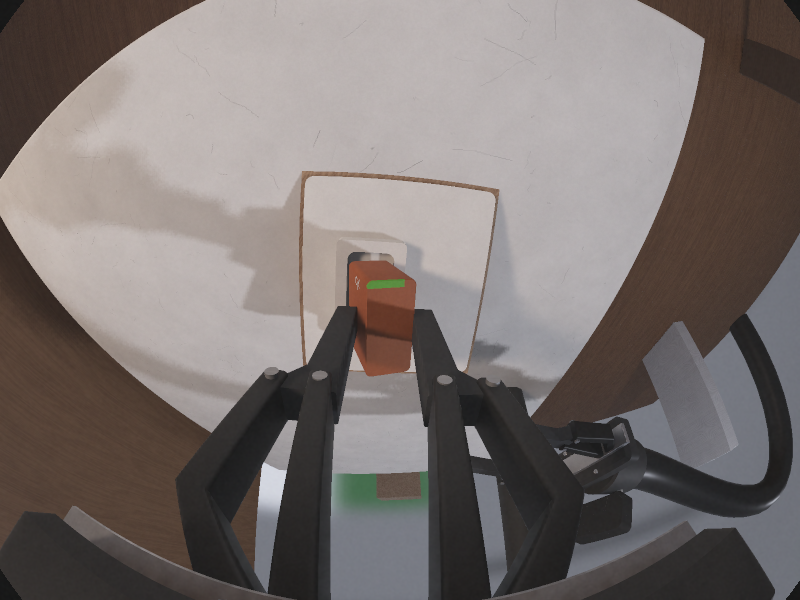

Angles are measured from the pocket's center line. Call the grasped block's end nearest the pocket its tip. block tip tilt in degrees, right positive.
-15

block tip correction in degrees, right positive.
15

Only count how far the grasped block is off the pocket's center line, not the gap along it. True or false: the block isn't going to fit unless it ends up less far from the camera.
True

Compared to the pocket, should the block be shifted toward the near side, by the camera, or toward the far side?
Toward the near side, 2 mm.

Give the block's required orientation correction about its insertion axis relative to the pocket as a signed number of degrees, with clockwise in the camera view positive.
2°

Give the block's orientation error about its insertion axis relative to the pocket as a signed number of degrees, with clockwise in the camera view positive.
-2°

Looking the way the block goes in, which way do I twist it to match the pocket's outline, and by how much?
Clockwise, 2°
